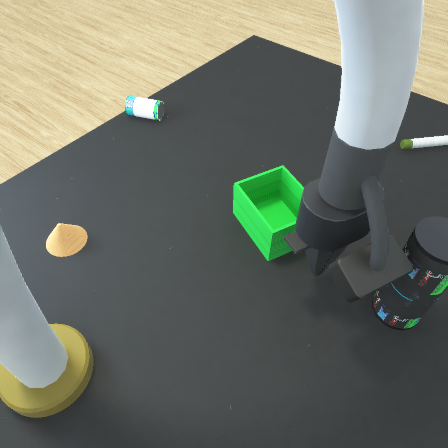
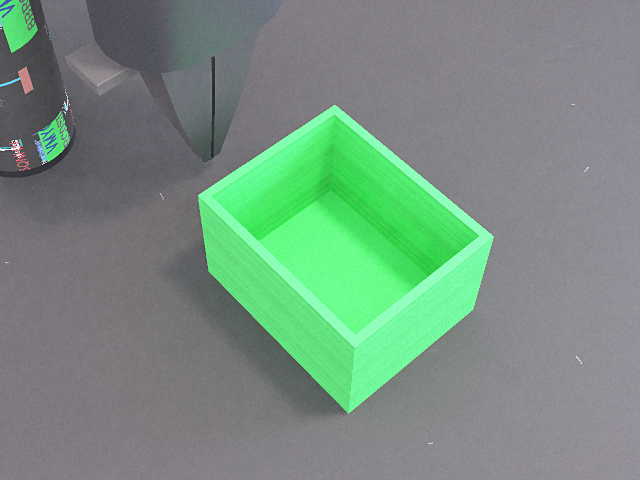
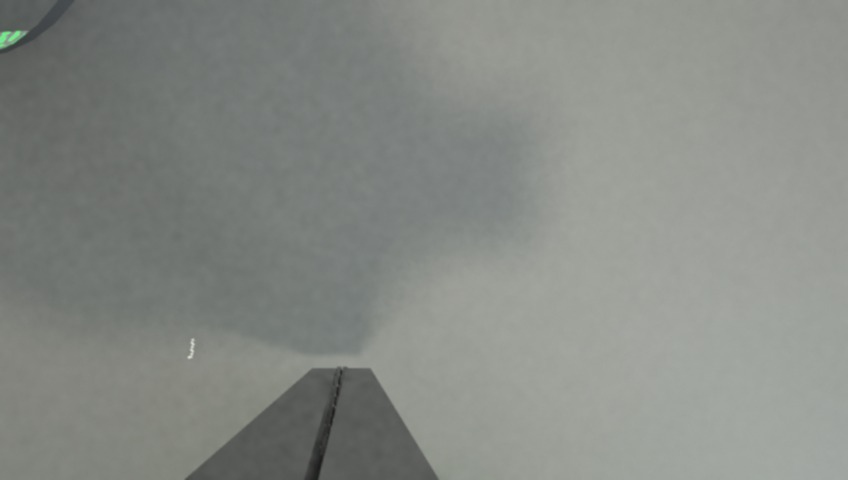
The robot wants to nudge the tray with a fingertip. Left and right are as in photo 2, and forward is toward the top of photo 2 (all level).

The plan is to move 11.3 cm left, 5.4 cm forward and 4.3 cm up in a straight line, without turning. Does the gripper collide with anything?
Yes.
